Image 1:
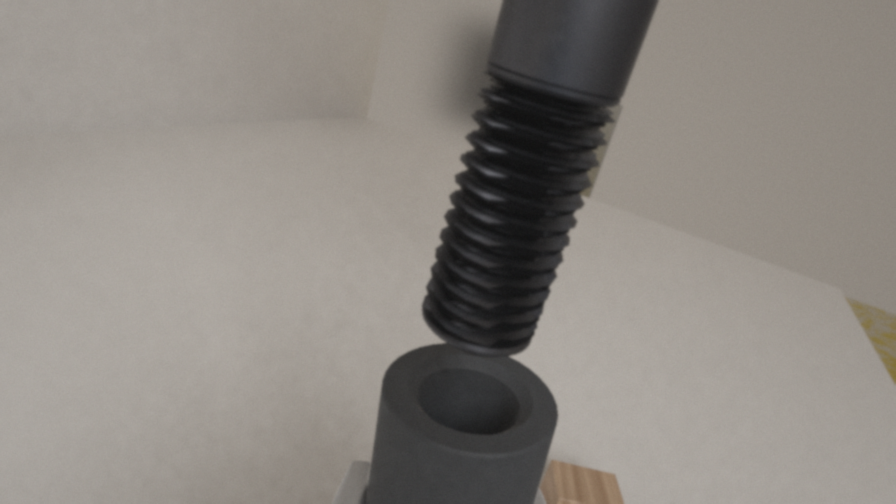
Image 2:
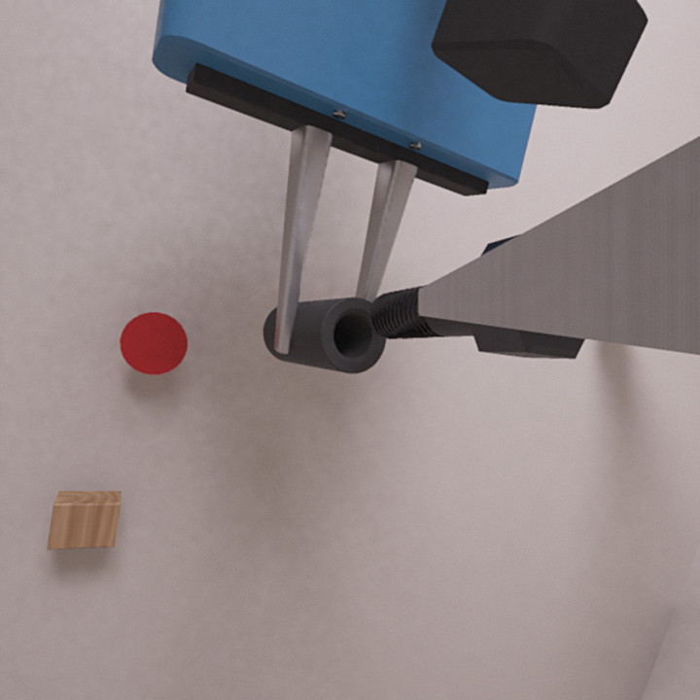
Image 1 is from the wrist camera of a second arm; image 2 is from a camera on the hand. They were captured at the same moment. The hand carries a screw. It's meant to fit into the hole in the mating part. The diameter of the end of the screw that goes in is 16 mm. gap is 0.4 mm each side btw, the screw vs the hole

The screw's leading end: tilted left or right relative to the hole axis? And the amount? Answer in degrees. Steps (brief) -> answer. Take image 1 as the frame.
Leading end at [476, 324]
30 mm back along its center line: [545, 105]
If it were straight, that would be at [522, 98]
The difference has a component of 24.1 px right
At about 8.81 px/mm, that's 24.1 / 8.81 = 2.7 mm
Its back end leans asin(2.7 / 30) = 5° that way, so its leading end points left
=> left, 5°
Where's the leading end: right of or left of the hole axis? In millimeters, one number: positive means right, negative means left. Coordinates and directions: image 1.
-1.2
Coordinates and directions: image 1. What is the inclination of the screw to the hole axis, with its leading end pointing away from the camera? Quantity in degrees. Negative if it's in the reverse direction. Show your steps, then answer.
If it were straight, the screw would be seen about 61° from end-on
It's seen about 60° from end-on
Its back end leans 61 - 60 = 1° closer to the camera, so its leading end points farther from the camera
=> +1
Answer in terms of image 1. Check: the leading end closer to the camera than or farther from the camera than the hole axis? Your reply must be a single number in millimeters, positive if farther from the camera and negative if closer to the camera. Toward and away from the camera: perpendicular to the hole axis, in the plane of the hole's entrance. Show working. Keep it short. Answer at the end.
Image 1: leading end at [476, 324], hole at [470, 390]
Image 2: leading end at [388, 316], hole at [355, 335]
Let g be the gap along the axis, d the offset away from image 1's camera, and s the offset to the right in image 1
s ≈ -1.2 mm
In image 1 it looks 8.7 mm out along the axis: 0.81 g + 0.58 d = 8.7
In image 2 it looks -7.1 mm across the axis (down is positive): 0.98 d - 0.21 s = -7.1
Solving: g = 16.1 mm, d = -7.5 mm
=> -7.5
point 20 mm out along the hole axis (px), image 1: [494, 278]
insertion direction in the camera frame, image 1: [-0.16, 0.91, 0.38]
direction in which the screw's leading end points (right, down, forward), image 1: [-0.24, 0.88, 0.41]
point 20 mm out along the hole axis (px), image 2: [386, 337]
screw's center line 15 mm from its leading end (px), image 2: [412, 313]
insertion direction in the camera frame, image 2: [-0.50, -0.05, 0.86]
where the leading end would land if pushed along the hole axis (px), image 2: [362, 316]
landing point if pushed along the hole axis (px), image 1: [456, 419]
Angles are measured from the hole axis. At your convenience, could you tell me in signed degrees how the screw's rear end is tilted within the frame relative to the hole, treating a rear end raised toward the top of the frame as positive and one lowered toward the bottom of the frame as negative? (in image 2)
+3°
